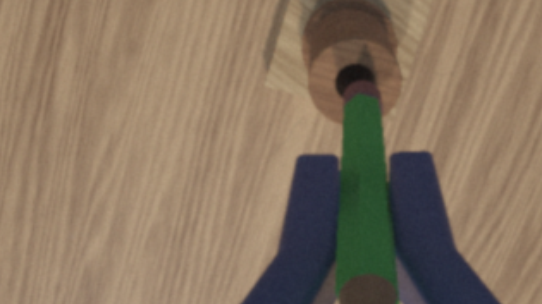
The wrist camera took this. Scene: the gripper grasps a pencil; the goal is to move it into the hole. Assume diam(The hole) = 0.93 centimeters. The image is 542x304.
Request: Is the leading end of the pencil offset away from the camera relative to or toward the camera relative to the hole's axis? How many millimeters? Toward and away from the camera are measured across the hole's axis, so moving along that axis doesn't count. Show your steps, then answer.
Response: Leading end at (362, 97), hole at (355, 83)
Gap along the axis ≈ 3.4 mm
Pushed straight in, it lands at (361, 93)
Its miss has a component of 10.9 px away from the camera
Scale that way ≈ 4.2 px/mm
Offset = 10.9 / 4.2 = 2.6 mm
Answer: away, 2.6 mm

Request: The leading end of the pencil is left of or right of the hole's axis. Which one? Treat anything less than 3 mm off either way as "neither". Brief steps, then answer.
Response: Leading end at (362, 97), hole at (355, 83)
Gap along the axis ≈ 3.4 mm
Pushed straight in, it lands at (361, 93)
Its miss has a component of 4.6 px right
Scale that way ≈ 4.45 px/mm
Offset = 4.6 / 4.45 = 1.0 mm
Answer: neither

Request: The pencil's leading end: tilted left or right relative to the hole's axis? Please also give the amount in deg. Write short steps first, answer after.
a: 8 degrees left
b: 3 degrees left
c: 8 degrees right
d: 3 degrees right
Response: Leading end at (362, 97)
50 mm back along its center line: (365, 191)
If it were straight, that would be at (379, 190)
The difference has a component of 14.6 px left
At about 6.18 px/mm, that's 14.6 / 6.18 = 2.4 mm
Its back end leans asin(2.4 / 50) = 3° that way, so its leading end points right
Answer: d

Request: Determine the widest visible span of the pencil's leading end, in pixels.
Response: 29 px

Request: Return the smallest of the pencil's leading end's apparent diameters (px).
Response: 27 px

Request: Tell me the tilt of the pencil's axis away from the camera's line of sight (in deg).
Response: 18 degrees
